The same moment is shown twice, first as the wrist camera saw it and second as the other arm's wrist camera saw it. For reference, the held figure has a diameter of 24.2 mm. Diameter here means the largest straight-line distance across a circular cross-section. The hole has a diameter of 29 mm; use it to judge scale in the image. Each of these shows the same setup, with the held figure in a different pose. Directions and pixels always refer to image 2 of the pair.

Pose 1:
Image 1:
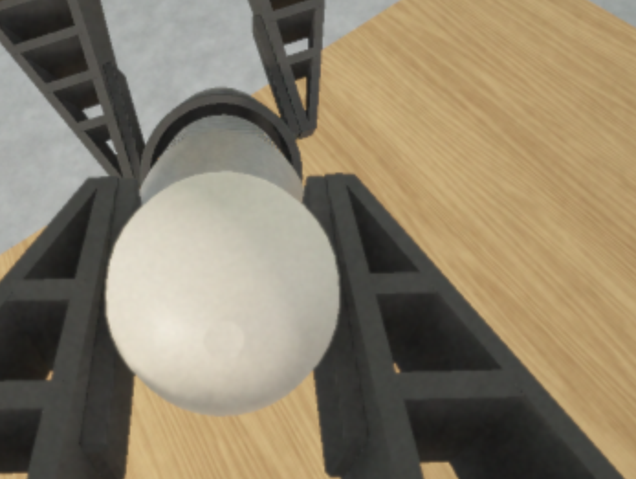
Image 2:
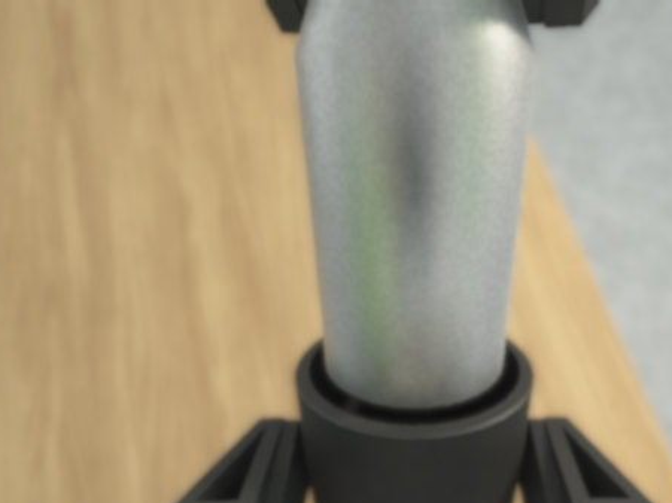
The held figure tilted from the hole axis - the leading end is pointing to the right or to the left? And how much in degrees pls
0°
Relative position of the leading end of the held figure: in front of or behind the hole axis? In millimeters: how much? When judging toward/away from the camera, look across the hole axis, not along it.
0.0 mm
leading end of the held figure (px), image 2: (414, 359)

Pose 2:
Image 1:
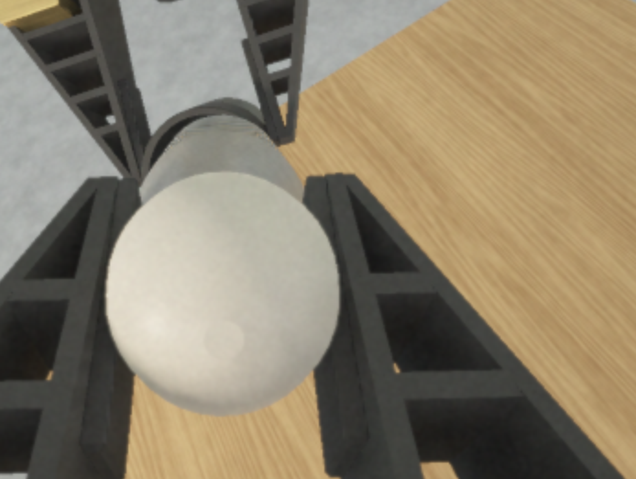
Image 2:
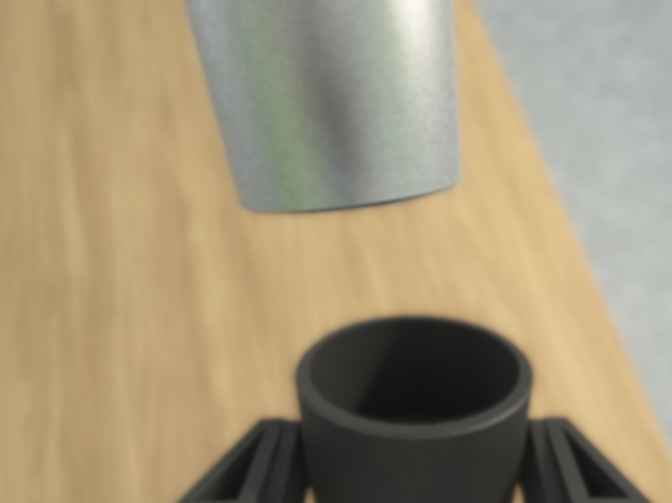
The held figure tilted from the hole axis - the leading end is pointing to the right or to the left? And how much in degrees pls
6° right
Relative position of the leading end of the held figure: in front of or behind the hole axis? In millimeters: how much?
1.5 mm in front
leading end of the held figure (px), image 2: (353, 193)

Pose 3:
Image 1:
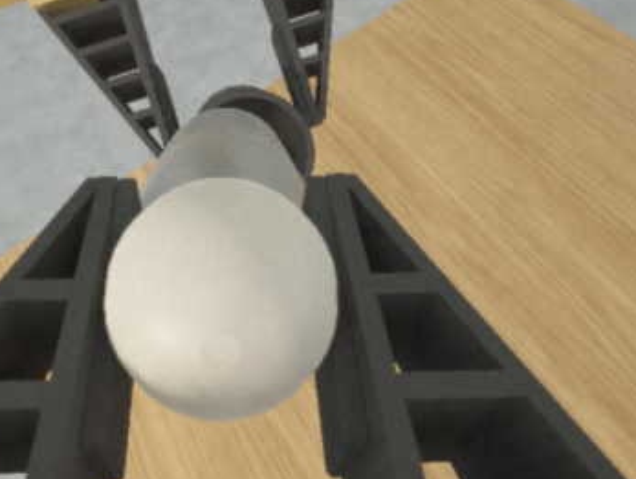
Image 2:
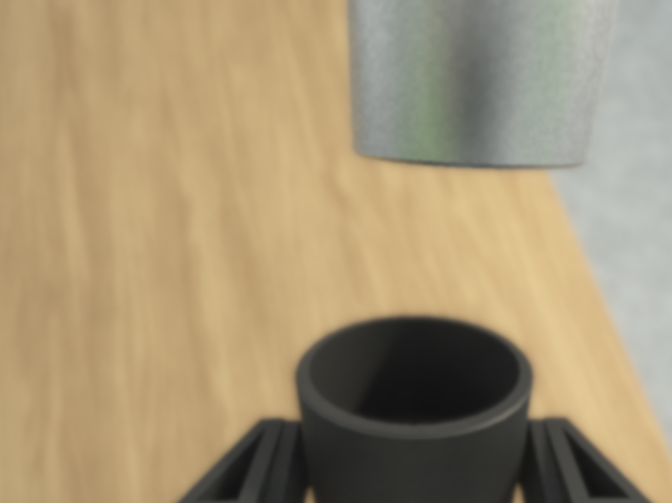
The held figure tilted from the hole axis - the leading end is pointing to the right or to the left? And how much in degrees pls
1° left
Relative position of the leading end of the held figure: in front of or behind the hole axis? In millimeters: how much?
2.9 mm in front
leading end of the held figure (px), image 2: (467, 158)

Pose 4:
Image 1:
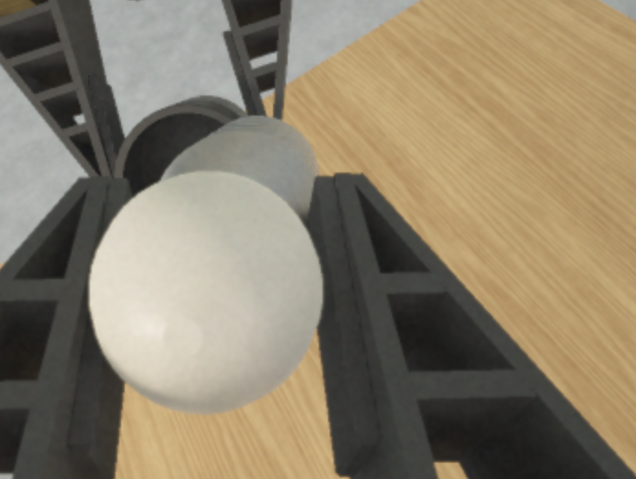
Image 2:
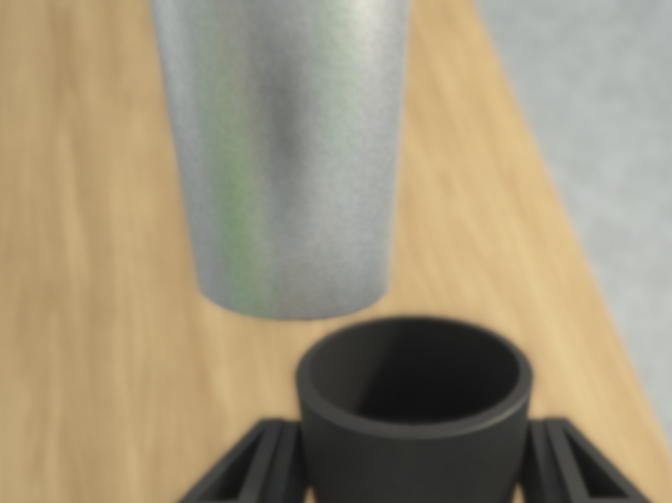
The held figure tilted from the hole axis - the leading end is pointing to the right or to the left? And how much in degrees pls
5° left
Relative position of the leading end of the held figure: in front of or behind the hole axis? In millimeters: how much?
4.2 mm behind
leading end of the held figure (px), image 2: (298, 281)
